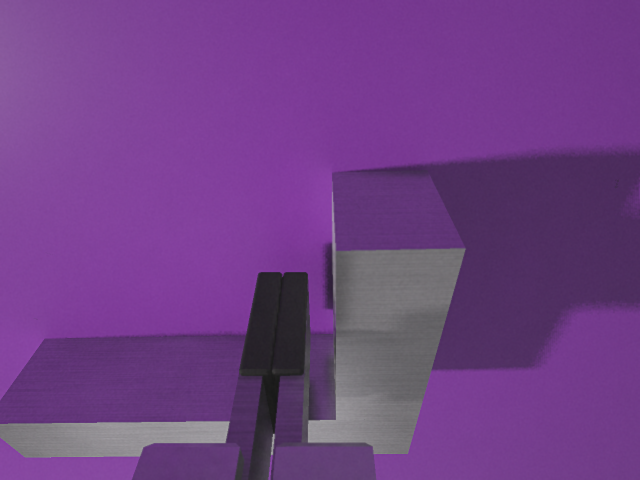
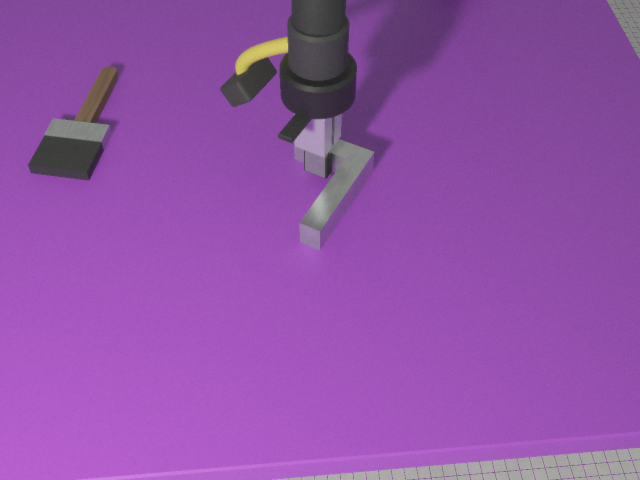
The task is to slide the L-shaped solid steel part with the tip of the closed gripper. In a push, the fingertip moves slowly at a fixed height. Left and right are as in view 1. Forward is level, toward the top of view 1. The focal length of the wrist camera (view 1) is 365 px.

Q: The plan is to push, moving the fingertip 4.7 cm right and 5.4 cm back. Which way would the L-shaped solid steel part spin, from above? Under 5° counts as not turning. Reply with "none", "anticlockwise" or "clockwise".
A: clockwise
